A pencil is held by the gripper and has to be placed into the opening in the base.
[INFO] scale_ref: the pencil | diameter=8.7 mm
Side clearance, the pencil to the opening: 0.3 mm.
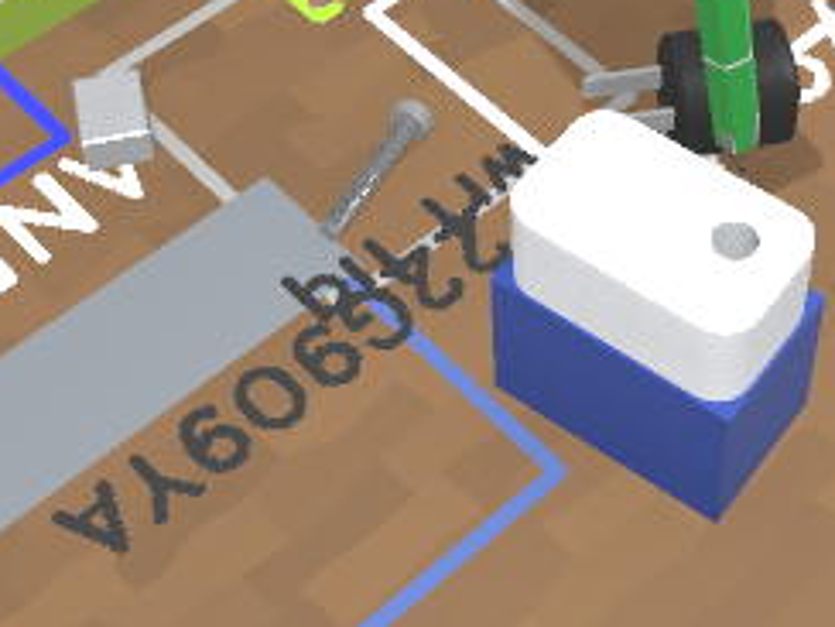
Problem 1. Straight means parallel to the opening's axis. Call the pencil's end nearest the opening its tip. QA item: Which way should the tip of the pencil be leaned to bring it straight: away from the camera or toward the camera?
The tip should be leaned 10° toward the camera.
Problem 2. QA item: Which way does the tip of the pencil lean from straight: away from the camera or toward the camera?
The tip leans 10° away from the camera.
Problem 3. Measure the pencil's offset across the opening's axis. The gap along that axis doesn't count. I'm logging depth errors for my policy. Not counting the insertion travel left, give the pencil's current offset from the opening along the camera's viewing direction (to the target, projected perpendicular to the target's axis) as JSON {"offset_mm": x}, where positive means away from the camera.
{"offset_mm": 4}
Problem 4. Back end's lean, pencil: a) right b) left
b
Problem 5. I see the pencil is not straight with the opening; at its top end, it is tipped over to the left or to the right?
It is tipped to the left.
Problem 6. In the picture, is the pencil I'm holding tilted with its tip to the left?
No
